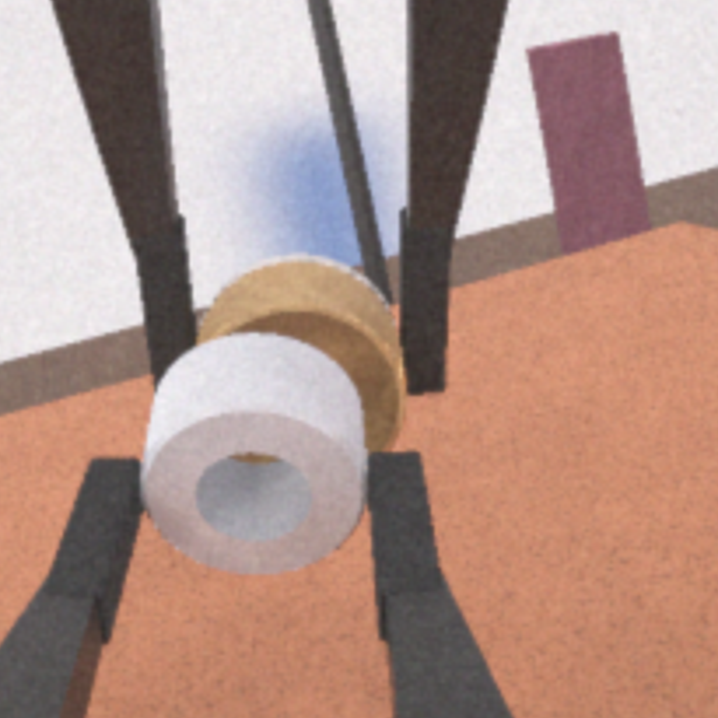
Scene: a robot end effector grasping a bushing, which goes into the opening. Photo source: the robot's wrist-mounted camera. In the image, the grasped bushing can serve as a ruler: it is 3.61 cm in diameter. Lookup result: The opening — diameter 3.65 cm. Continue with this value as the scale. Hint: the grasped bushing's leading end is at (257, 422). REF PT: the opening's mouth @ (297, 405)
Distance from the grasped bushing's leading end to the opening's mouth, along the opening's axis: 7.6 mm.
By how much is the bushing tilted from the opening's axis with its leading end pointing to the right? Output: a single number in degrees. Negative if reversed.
-1
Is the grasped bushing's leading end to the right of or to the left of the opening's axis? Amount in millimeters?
7 mm left
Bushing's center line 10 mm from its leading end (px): (255, 458)
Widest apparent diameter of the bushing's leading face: 210 px
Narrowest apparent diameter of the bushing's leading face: 168 px
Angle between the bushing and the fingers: 9°
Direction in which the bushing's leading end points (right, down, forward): [-0.03, -0.47, 0.88]
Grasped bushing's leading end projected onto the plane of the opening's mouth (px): (259, 401)
